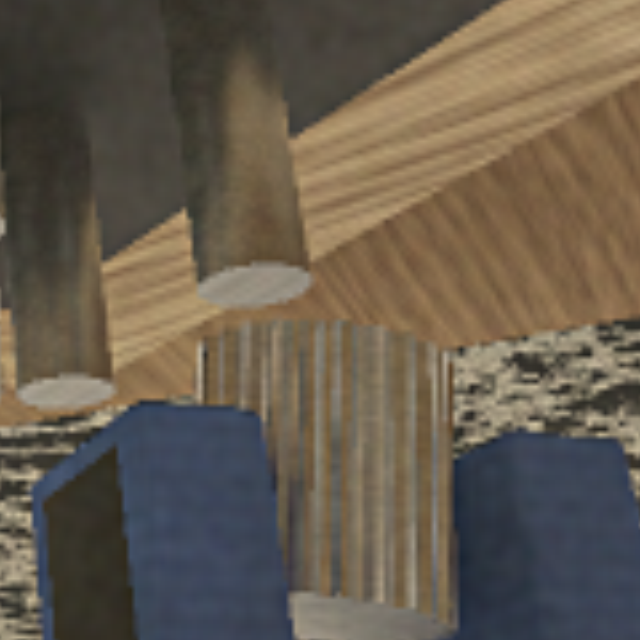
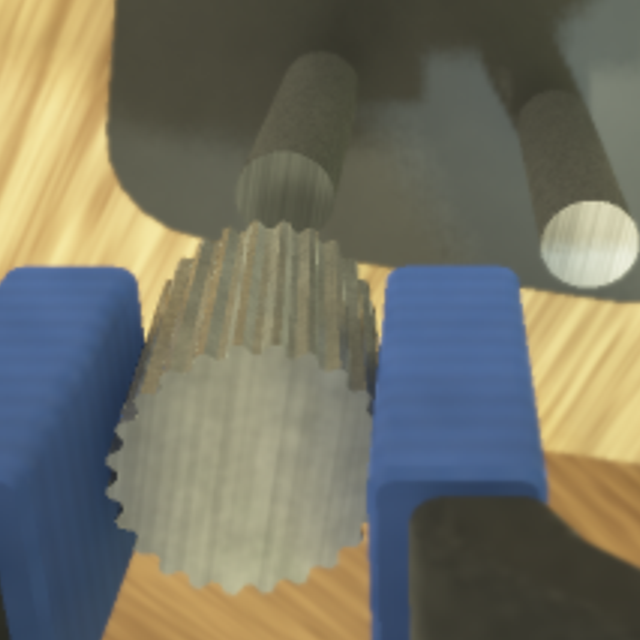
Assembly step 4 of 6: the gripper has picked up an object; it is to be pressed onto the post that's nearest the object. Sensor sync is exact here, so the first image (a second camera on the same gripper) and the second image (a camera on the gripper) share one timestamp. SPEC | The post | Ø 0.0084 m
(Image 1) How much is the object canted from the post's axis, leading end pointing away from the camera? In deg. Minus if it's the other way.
-0.8
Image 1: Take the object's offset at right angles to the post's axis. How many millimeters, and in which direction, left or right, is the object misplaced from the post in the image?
3.8 mm, right
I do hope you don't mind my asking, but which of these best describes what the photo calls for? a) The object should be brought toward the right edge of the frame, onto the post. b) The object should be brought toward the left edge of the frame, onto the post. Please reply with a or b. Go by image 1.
b
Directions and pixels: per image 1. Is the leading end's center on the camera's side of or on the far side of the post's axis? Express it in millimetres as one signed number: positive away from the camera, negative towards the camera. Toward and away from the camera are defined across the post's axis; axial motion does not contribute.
-5.4
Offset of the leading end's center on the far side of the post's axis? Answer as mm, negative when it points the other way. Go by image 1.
-5.4
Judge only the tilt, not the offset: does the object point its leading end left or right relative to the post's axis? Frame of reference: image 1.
Right
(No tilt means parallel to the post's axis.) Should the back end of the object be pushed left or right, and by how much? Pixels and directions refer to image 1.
Right, 9.2°
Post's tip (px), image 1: [254, 286]
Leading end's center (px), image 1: [321, 358]
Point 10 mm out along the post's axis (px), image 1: [273, 414]
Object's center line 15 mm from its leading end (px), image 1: [318, 575]
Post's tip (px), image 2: [285, 197]
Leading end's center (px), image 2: [267, 321]
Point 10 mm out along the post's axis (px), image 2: [264, 260]
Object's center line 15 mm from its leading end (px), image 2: [255, 442]
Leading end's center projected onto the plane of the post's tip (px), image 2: [283, 266]
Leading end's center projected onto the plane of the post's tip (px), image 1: [304, 252]
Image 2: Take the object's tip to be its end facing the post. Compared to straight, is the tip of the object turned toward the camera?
No
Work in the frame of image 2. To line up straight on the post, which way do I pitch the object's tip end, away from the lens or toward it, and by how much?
Toward the lens, 7.4°
